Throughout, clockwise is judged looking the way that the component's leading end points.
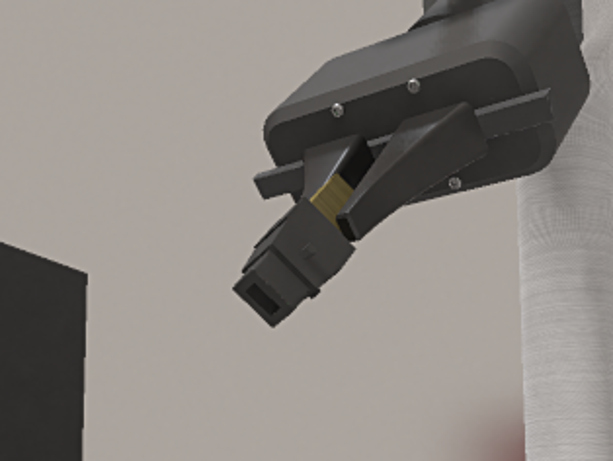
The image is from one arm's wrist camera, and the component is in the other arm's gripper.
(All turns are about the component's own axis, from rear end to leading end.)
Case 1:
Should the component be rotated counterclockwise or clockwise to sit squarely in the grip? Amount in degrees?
Counterclockwise, 22°
